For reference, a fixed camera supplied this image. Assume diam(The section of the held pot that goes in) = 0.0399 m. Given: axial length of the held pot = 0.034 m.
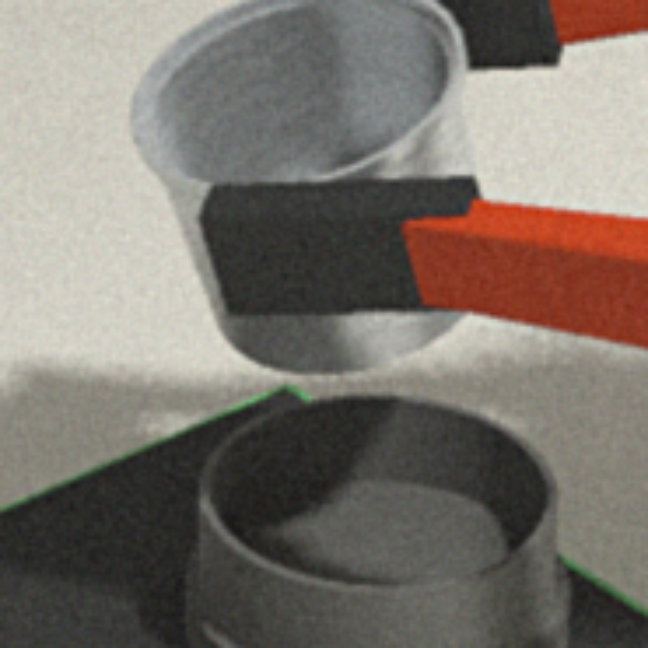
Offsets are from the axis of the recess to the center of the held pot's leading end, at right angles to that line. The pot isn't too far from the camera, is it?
Yes, it is.
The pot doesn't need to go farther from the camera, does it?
No, it doesn't.
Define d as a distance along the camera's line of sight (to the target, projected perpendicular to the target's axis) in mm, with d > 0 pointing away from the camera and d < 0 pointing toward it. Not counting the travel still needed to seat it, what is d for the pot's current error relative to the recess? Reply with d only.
13.2
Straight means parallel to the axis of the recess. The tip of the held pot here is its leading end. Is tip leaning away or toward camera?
away
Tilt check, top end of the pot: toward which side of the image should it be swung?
Right
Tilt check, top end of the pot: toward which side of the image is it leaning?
Left
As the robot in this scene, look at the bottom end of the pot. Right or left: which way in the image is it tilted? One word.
right
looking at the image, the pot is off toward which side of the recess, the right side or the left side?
the left side
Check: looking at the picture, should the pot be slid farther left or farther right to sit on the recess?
Farther right
